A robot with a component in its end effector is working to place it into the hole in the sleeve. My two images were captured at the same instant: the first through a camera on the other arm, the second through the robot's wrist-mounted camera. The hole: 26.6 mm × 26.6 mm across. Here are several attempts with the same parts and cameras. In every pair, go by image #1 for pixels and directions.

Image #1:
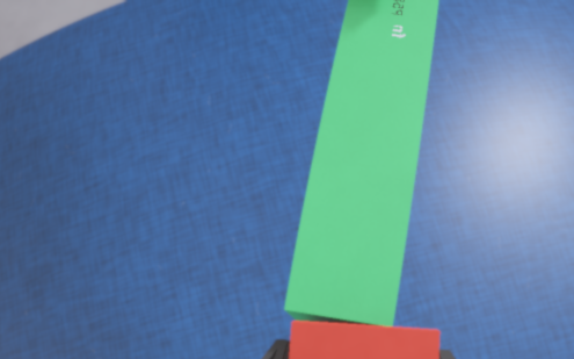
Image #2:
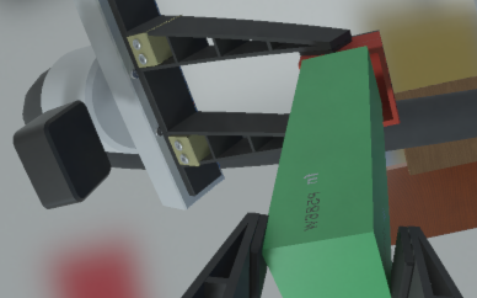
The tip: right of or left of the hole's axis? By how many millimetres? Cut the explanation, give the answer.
5.9 mm left

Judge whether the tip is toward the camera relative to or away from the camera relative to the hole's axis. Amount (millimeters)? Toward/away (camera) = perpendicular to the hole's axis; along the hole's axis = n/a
1.3 mm toward
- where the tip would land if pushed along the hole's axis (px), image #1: (338, 330)

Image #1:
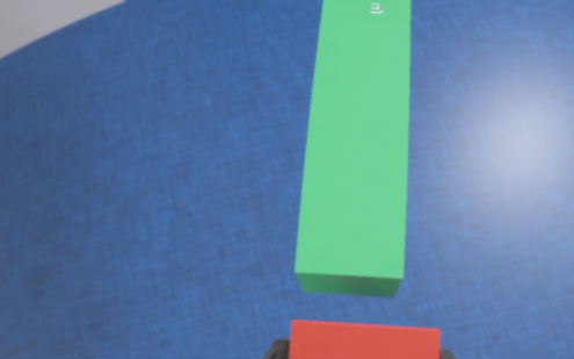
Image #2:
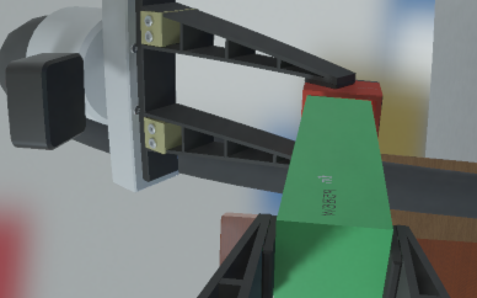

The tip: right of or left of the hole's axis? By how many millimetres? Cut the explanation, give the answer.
4.2 mm left

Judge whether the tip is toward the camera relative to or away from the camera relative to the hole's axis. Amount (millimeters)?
1.5 mm toward
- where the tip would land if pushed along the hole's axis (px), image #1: (346, 331)
